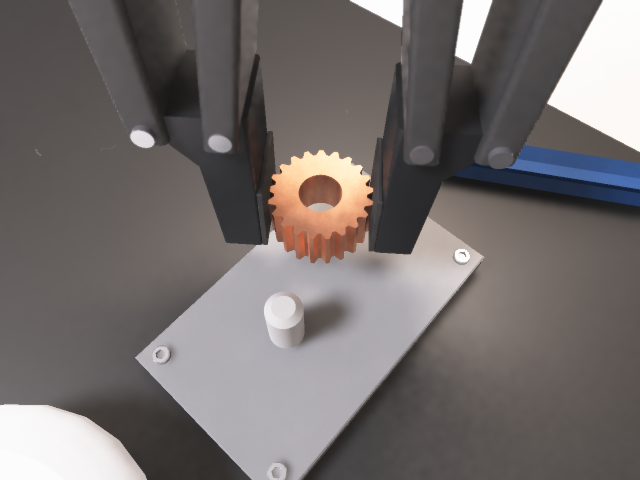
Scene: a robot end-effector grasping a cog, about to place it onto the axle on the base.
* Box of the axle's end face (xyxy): [271, 295, 295, 318]
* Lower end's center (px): [320, 219]
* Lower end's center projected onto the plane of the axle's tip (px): [320, 223]
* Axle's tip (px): [283, 307]

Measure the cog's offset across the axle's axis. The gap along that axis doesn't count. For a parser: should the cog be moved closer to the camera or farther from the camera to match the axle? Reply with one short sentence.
It should be moved closer to the camera.
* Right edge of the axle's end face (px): [295, 306]
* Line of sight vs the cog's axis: 31°
